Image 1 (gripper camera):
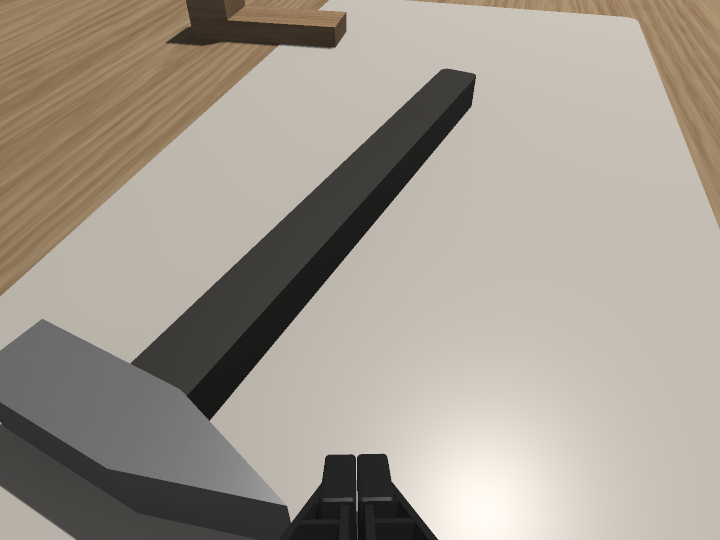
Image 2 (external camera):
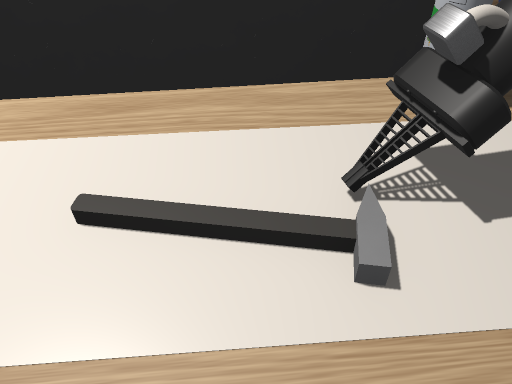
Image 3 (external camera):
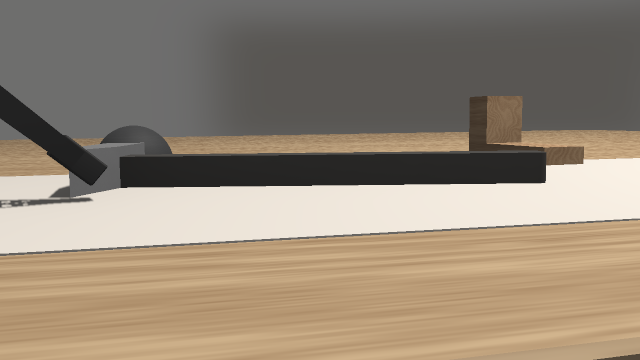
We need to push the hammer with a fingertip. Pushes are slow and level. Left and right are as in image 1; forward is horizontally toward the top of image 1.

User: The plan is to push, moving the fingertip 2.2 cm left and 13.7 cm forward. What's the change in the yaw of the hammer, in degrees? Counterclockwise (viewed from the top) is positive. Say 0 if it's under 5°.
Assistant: 20

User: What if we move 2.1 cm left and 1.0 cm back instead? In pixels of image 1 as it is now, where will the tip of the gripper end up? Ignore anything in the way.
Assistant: (259, 525)

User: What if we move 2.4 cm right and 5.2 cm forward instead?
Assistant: (435, 313)
